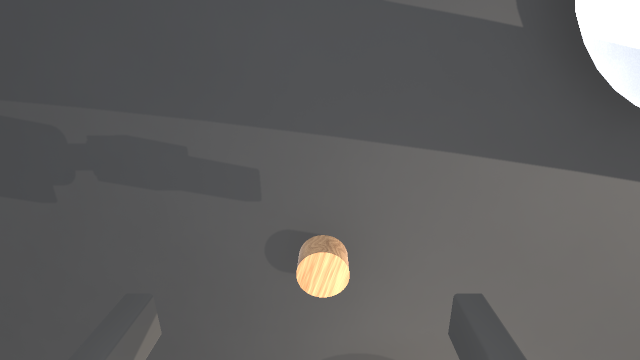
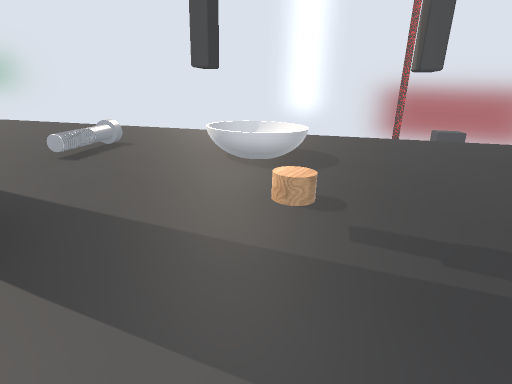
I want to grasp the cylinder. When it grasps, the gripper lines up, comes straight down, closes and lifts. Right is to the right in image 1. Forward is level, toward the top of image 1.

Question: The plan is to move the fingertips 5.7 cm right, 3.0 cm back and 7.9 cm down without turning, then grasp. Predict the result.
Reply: A finger hits the cylinder on the way in.

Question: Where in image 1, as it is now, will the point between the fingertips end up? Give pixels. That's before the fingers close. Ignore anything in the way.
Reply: [402, 263]
